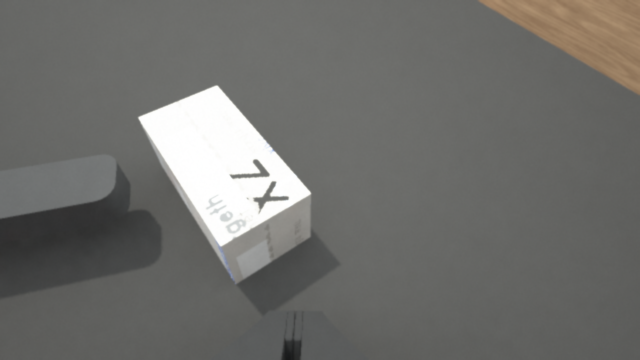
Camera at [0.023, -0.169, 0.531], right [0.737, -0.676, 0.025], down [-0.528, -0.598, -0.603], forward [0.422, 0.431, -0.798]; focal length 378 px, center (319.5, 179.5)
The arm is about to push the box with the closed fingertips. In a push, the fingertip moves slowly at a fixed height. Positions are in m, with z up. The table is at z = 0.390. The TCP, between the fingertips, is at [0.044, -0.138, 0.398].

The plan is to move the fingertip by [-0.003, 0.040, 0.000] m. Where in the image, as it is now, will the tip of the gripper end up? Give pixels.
[221, 253]

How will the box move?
It slides, and turns clockwise by about 15° (seen from above).

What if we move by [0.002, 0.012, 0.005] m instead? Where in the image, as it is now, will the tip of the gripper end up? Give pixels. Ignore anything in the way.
[278, 292]

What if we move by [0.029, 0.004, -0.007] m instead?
[346, 274]
